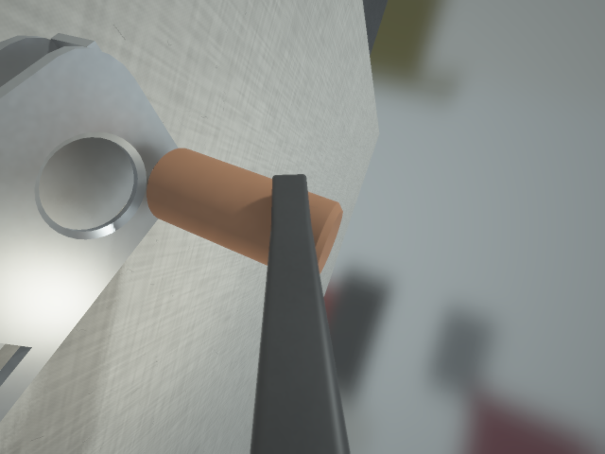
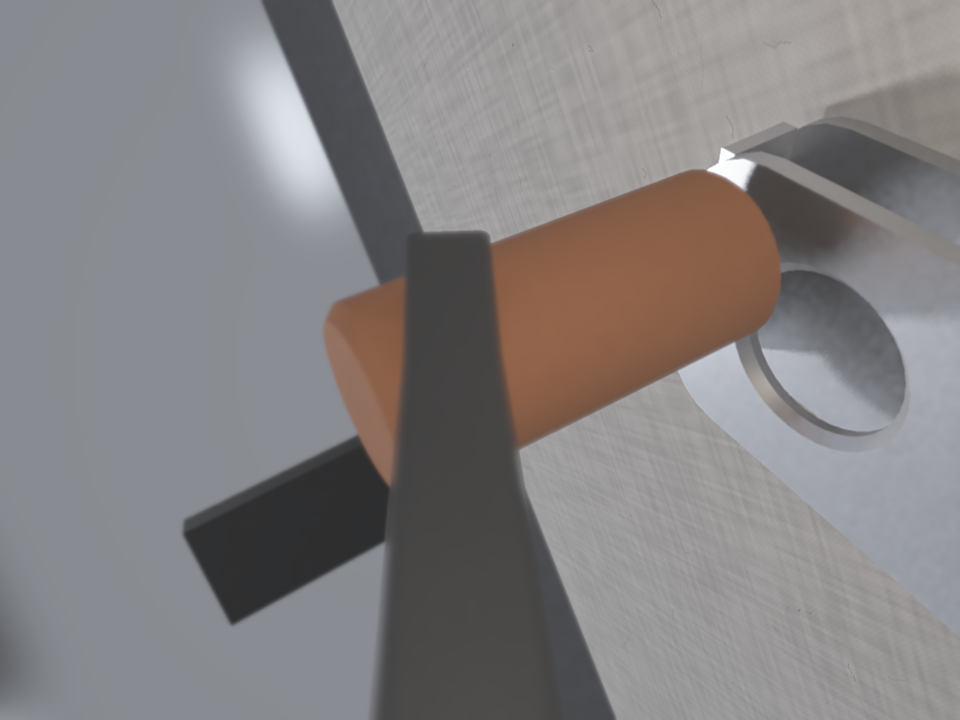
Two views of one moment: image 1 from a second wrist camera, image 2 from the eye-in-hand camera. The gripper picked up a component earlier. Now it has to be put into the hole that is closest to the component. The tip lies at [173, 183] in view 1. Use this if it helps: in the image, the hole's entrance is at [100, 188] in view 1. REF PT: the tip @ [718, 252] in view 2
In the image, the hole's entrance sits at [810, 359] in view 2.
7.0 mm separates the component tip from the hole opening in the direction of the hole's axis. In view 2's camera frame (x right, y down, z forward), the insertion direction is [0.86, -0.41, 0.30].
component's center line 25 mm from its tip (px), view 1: [229, 205]
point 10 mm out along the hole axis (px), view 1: [124, 197]
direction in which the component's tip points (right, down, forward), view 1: [-0.91, -0.35, 0.22]
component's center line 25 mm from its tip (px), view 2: [595, 306]
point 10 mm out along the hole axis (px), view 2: [766, 385]
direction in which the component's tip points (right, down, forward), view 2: [0.86, -0.38, 0.34]
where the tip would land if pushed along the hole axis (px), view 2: [750, 236]
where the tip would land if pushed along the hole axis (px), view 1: [158, 178]
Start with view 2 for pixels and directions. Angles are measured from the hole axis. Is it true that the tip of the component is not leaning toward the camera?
Yes
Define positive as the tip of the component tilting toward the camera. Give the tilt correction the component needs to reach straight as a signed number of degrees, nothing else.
2
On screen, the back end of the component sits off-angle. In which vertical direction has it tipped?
Up
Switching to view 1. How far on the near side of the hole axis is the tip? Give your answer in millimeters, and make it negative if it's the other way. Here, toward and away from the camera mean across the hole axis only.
-20.3
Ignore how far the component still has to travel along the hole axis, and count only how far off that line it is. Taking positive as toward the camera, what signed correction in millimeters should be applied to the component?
+20.3 mm
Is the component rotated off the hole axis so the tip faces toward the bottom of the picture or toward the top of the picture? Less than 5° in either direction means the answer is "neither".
neither
